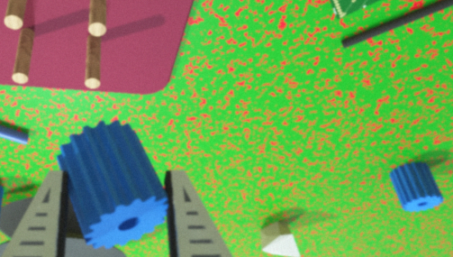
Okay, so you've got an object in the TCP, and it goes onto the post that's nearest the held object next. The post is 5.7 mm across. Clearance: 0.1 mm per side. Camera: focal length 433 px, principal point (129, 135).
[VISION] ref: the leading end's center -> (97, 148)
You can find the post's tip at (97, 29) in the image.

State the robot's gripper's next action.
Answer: Swing the object's back end 20.1 degrees to the left and 4.6 degrees away from the viewer, pivoting on its leading end. Move the object 1.0 mm to the left and 0.8 mm toward the viewer. Then push it straight on.
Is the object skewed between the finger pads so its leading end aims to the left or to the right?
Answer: left
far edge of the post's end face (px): (97, 36)
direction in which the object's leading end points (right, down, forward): [-0.37, -0.74, 0.56]
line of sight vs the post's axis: 42.2 degrees
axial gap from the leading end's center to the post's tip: 45.8 mm
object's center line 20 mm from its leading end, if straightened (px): (95, 217)
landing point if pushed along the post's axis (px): (100, 31)
